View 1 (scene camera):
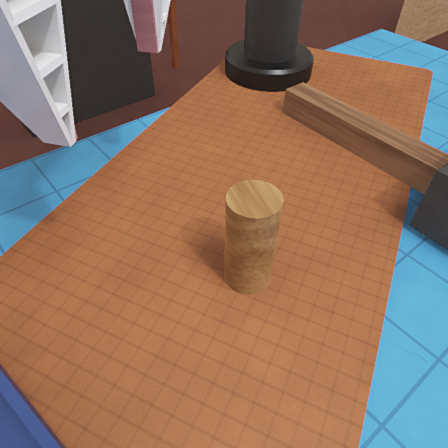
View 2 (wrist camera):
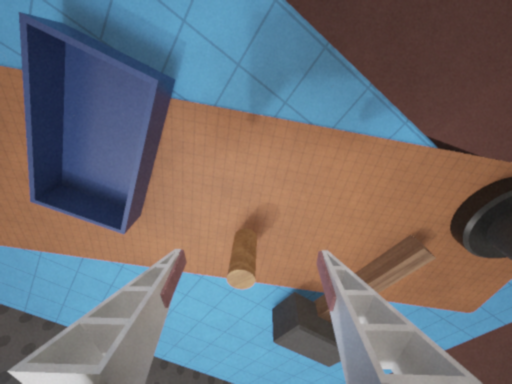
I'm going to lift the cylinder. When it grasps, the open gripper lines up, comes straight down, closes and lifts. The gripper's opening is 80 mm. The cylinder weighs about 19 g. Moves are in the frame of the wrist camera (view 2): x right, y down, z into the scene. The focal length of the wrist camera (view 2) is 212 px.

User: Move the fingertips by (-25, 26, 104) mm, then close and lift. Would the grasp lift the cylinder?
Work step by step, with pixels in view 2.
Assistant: Open fingertips: (193, 251) and (266, 251)
Their height above the table: 19 mm
Way in: clear.
The fingers overlap it by 39 mm from their tips.
Width at the pads: 25 mm
Once gripped, the pads press on it head-on.
Weight: about 19 g
Center of mass: (243, 256), 4 mm horizontally from the middle of where it's gripped
The pads can hold that.
Answer: Yes

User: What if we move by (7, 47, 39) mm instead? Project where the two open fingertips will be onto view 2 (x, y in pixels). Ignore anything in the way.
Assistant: (211, 299) and (312, 301)

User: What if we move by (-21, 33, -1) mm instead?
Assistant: (150, 310) and (281, 313)
